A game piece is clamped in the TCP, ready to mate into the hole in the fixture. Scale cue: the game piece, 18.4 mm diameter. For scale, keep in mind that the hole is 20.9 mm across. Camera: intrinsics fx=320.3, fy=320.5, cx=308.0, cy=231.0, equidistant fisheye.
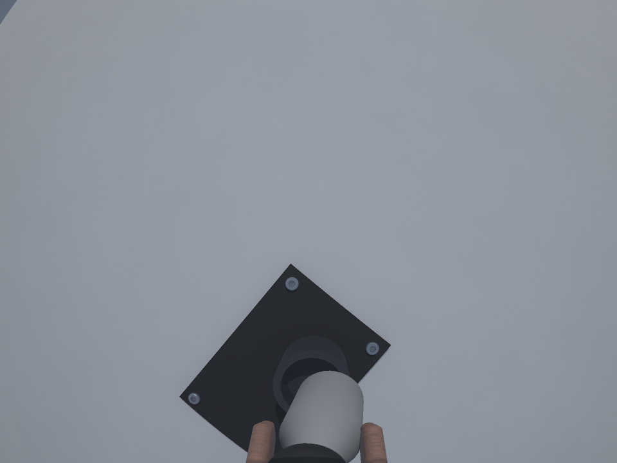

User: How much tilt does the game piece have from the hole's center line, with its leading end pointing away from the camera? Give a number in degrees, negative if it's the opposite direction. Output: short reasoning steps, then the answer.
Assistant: If it were straight, the game piece would be seen about 24° from end-on
It's seen about 28° from end-on
Its rear end leans 28 - 24 = 4° away from the camera, so its leading end points towards the camera
Answer: -4

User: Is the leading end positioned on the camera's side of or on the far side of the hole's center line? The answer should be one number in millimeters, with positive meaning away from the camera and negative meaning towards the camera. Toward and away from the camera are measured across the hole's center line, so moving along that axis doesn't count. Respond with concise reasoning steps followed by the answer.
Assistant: Leading end at (330, 399), hole at (312, 387)
Gap along the axis ≈ 17.1 mm
Pushed straight in, it lands at (328, 379)
Its miss has a component of 8.0 px towards the camera
Scale that way ≈ 2.76 px/mm
Offset = 8.0 / 2.76 = 2.9 mm
Answer: -2.9

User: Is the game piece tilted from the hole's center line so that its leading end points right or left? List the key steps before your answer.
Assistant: Leading end at (330, 399)
20 mm back along its center line: (319, 439)
If it were straight, that would be at (332, 434)
The difference has a component of 12.5 px left
At about 4.58 px/mm, that's 12.5 / 4.58 = 2.7 mm
Its rear end leans asin(2.7 / 20) = 8° that way, so its leading end points right
Answer: Right
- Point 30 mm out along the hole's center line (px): (308, 430)
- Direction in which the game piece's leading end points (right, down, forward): [0.17, 0.04, 0.98]
